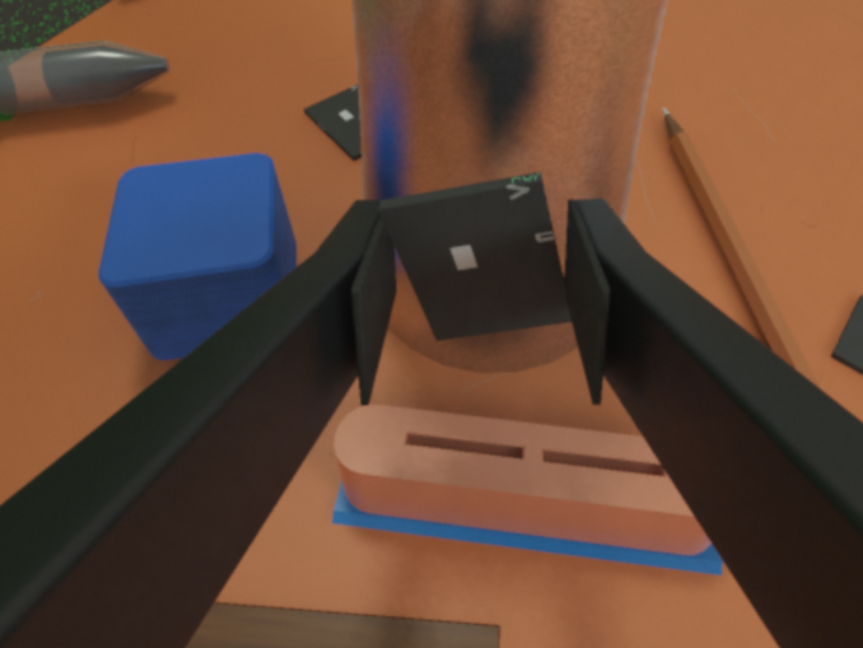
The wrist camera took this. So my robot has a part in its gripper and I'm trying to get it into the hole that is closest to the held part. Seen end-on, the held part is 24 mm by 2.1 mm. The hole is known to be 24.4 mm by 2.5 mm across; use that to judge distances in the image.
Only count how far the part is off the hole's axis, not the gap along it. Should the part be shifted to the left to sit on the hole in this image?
Yes
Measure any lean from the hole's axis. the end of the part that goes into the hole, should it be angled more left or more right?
left
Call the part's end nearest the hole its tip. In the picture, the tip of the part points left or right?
right
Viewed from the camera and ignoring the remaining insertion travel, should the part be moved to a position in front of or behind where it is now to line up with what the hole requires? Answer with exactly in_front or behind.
in_front
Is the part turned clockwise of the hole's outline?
No.
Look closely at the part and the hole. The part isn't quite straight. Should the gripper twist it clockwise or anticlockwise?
clockwise
